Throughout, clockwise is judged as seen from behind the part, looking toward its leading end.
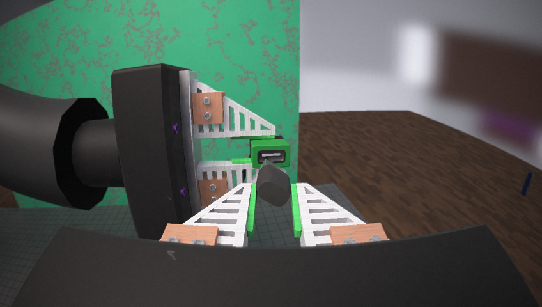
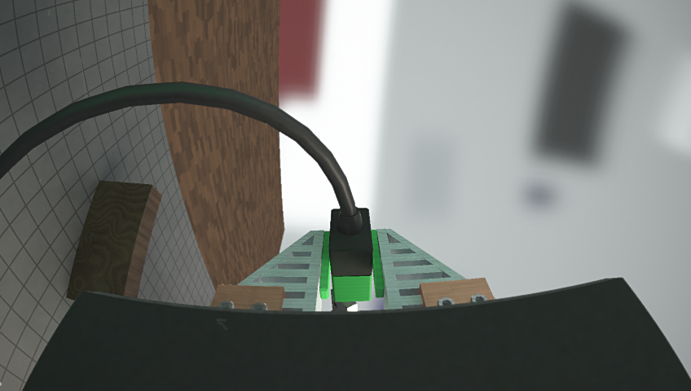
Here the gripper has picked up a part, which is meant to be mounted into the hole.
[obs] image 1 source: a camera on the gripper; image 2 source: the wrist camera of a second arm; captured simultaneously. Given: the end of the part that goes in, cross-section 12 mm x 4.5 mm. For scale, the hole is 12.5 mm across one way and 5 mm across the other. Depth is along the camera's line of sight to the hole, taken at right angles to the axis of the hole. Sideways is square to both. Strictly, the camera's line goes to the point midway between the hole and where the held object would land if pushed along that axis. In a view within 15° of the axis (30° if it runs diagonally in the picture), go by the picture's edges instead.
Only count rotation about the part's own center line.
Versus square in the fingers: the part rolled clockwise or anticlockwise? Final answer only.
Clockwise

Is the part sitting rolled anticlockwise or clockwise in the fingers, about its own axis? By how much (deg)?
Clockwise, 31°
